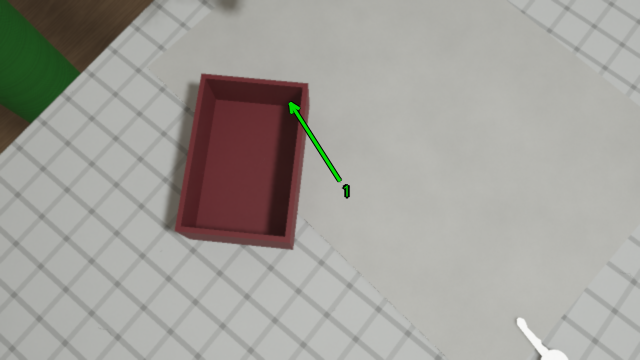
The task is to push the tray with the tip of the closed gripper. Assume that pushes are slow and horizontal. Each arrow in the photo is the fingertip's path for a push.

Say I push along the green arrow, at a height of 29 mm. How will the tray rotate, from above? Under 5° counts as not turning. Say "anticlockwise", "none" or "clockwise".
anticlockwise
